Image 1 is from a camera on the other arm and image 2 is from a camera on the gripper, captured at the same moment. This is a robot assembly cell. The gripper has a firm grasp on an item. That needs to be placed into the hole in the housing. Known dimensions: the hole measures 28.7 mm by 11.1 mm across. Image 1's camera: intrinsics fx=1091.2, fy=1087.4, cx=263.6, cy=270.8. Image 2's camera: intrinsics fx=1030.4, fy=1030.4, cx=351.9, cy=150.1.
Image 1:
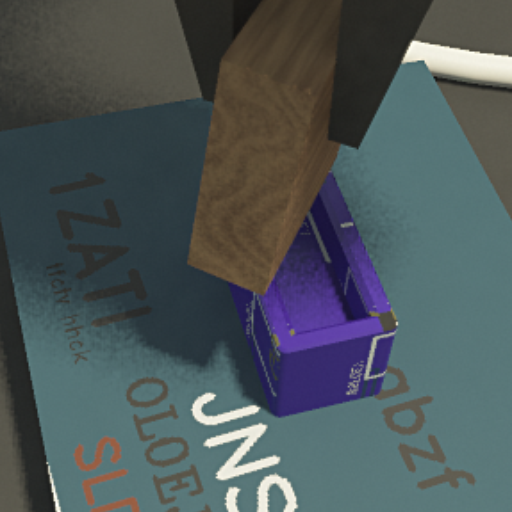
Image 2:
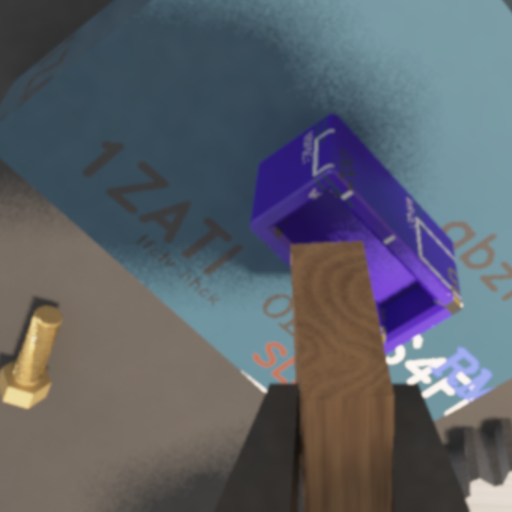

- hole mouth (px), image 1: (302, 242)
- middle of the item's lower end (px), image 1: (265, 208)
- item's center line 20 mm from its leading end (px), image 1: (291, 101)
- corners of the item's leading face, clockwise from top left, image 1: (267, 130), (336, 158), (263, 296), (187, 263)
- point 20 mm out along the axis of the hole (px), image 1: (313, 146)
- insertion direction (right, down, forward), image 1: [-0.05, 0.60, 0.80]
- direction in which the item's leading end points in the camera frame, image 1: [-0.16, 0.61, 0.77]
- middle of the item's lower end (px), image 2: (328, 320)
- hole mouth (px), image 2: (358, 268)
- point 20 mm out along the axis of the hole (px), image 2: (360, 353)
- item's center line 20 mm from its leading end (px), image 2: (339, 408)
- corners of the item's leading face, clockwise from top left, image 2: (290, 244), (363, 240), (362, 390), (295, 395)
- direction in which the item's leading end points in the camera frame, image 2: [-0.10, -0.45, 0.89]
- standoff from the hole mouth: 9 mm
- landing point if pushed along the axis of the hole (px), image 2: (329, 285)
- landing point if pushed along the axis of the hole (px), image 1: (263, 247)
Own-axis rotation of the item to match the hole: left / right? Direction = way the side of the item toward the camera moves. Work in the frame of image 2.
left
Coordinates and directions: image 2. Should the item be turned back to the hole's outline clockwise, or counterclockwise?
counterclockwise
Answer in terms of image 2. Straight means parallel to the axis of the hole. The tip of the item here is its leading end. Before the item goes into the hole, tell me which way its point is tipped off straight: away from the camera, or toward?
Away
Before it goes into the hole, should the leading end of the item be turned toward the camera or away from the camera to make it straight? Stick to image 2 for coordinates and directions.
toward
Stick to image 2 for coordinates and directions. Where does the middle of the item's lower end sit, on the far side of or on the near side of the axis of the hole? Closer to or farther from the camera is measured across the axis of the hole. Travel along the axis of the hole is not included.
far side
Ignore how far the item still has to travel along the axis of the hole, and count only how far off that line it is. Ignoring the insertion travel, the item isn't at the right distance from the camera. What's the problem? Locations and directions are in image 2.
It's too far from the camera.
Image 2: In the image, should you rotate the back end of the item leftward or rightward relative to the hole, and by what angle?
Leftward, 5°
